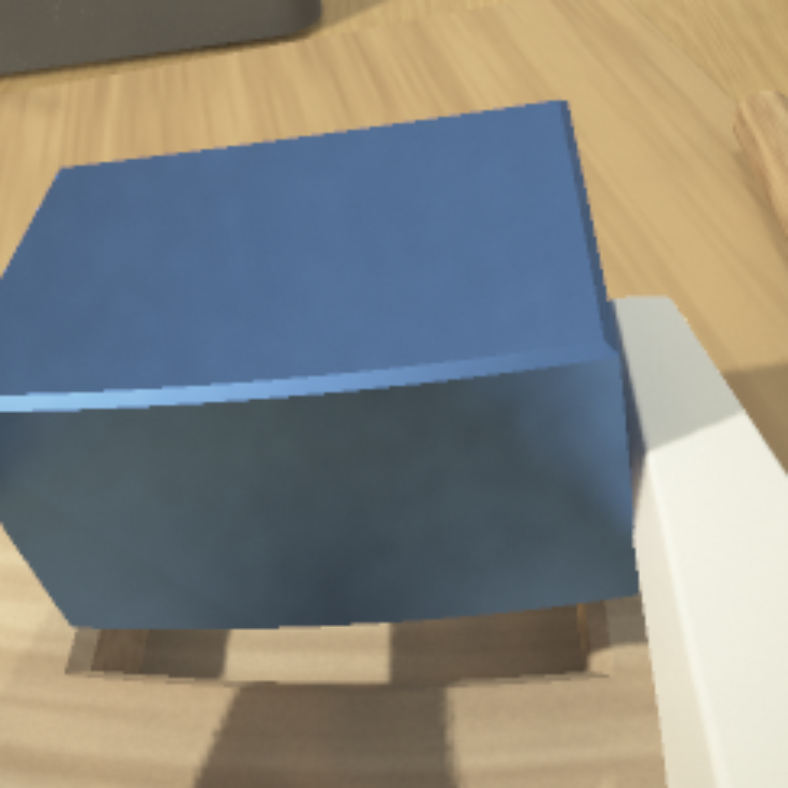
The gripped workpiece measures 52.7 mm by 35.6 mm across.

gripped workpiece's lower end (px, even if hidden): (354, 485)
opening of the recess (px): (341, 538)
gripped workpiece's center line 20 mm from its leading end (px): (306, 343)
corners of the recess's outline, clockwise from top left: (149, 426), (563, 412), (593, 662), (84, 661)
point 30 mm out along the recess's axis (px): (299, 356)
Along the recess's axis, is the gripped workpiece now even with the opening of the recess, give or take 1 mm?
no
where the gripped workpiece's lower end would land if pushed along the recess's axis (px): (375, 583)
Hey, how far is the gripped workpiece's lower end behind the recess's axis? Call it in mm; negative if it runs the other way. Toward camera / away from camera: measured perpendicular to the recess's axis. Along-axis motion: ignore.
-7.5
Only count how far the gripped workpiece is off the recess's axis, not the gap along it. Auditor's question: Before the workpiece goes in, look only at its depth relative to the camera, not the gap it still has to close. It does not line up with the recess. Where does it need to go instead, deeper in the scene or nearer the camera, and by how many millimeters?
Deeper in the scene, 7.5 mm
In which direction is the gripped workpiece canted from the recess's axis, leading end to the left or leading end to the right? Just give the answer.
right
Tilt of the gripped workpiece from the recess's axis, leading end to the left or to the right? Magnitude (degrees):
5° right
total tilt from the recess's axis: 5°
